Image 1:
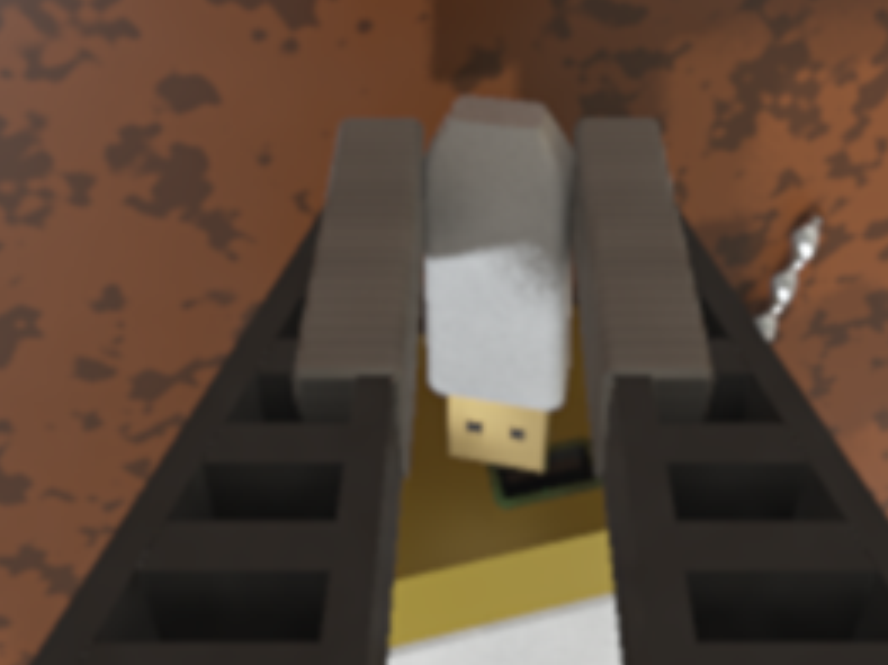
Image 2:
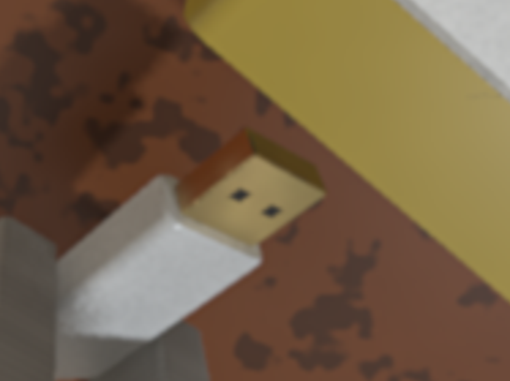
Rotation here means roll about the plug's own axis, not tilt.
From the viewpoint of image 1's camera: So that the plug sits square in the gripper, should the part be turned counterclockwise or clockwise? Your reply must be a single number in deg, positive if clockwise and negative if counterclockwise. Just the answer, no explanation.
-11
